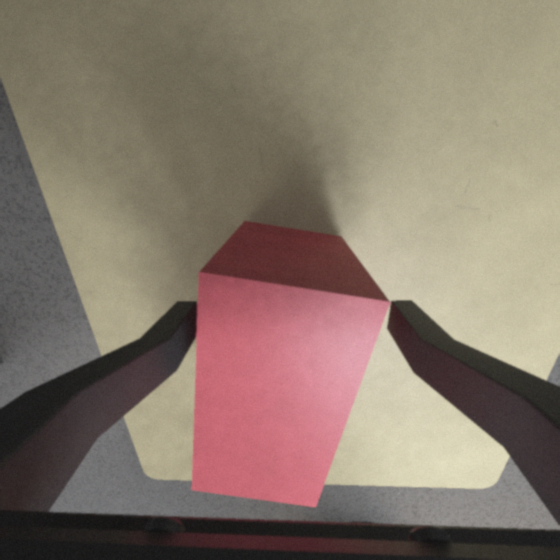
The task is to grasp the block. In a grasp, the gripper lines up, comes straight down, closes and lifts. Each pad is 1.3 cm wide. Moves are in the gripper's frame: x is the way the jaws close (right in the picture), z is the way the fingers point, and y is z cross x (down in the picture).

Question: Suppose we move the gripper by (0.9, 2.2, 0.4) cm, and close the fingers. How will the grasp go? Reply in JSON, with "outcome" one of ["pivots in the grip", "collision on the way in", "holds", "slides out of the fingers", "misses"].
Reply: {"outcome": "collision on the way in"}

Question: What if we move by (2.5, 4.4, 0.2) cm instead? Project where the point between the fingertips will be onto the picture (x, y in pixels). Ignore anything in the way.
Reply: (345, 393)

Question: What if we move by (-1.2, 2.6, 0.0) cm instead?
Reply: (266, 364)

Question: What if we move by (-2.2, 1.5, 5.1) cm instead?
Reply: (255, 293)

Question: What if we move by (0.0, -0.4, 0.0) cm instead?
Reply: (292, 306)

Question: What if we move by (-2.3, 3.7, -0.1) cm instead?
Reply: (243, 386)

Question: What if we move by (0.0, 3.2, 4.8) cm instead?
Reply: (292, 320)
